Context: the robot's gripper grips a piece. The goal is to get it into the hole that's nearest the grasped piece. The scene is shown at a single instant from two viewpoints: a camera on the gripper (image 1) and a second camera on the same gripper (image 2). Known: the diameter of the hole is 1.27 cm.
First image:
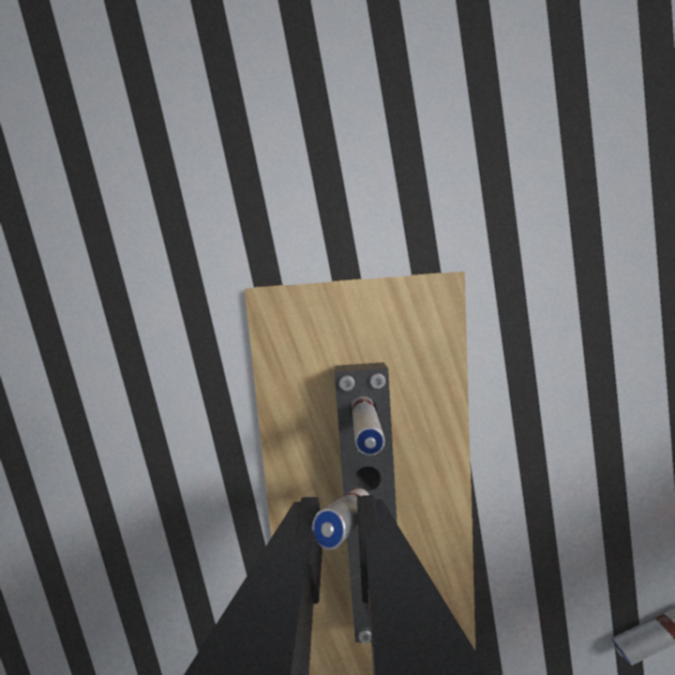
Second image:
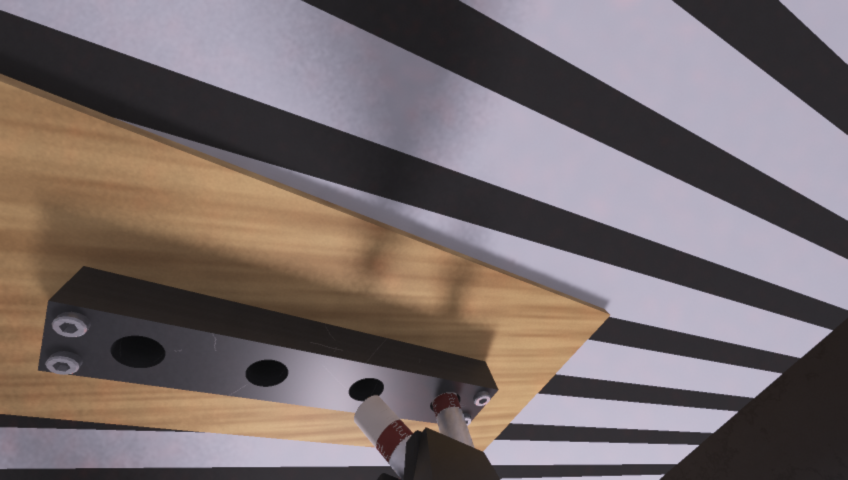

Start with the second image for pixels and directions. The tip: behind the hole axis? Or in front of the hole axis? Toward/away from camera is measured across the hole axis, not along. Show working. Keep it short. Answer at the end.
The second image: tip at (366, 408), hole at (366, 389)
The first image: tip at (359, 501), hole at (367, 478)
Let g be the gap along the axis, d the offset away from the second image's camera, and s the offset to the right in the second image
s ≈ -0.5 mm
In the second image it looks 5.6 mm out along the axis: 0.8 g + 0.6 d = 5.6
In the first image it looks -5.1 mm across the axis (right is positive): 0.91 d - 0.41 s = -5.1
Solving: g = 11.4 mm, d = -5.8 mm
=> in front
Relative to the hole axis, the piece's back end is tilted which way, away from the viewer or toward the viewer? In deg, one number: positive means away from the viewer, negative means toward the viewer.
0
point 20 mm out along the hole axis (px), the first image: (372, 508)
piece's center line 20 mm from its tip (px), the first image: (348, 511)
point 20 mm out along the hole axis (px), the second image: (371, 444)
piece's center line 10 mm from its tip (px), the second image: (386, 430)
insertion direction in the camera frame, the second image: [-0.22, -0.51, 0.83]
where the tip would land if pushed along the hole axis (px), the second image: (364, 379)
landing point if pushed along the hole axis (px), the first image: (358, 485)
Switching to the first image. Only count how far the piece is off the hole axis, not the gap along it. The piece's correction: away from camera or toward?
Toward the camera.
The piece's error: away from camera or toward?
Away from the camera.
